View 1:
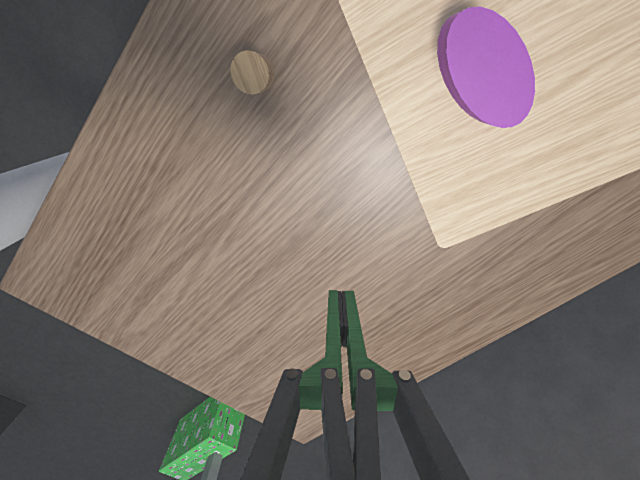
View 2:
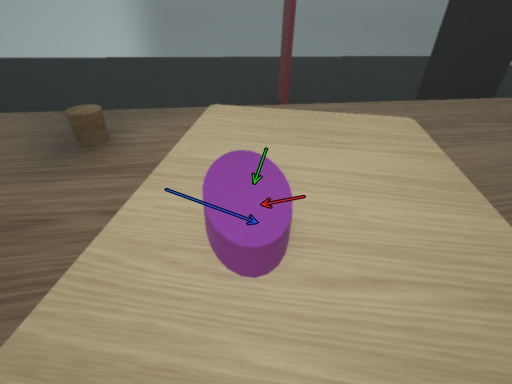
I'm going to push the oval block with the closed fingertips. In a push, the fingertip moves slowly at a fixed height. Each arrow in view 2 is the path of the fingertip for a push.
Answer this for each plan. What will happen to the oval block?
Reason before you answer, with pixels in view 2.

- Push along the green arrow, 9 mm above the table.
Center of mass: (246, 201)
Path: (266, 149) to (254, 182)
The line of the push goes through the center of mass.
That leaves almost no lever to turn it.
Answer: It slides along with almost no turn.
